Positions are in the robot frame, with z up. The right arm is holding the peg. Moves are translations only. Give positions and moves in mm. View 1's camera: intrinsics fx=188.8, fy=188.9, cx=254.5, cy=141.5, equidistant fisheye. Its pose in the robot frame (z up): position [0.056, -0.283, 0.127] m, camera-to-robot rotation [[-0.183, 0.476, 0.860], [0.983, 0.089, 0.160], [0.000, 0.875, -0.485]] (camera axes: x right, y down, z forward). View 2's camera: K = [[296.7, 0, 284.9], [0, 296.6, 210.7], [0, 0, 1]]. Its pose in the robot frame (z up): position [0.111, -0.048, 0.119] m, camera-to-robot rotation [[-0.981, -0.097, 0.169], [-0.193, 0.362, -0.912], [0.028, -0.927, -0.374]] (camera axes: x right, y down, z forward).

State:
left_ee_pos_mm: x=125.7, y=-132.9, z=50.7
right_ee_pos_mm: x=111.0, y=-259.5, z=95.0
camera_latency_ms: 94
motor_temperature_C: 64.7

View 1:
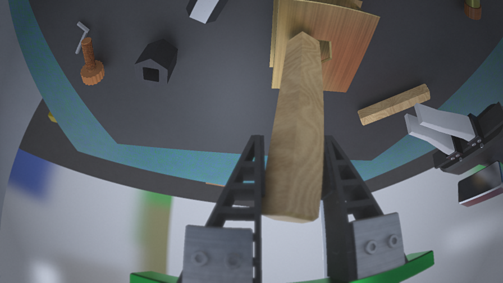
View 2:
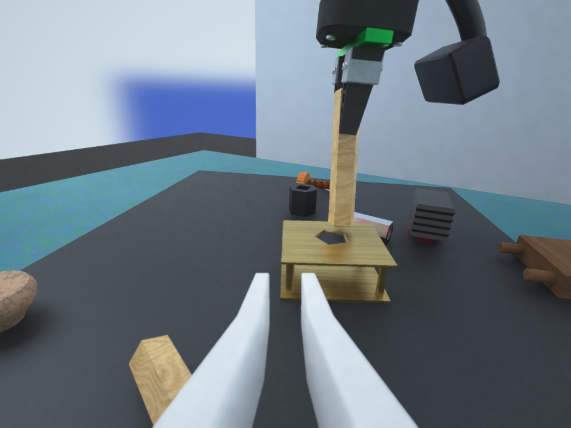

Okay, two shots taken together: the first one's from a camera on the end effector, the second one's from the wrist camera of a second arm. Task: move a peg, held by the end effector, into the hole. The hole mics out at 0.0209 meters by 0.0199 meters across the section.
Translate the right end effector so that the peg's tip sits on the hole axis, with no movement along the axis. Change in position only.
x=5.5, y=11.9, z=0.0

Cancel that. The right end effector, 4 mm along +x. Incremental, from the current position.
x=4.0, y=0.0, z=0.0
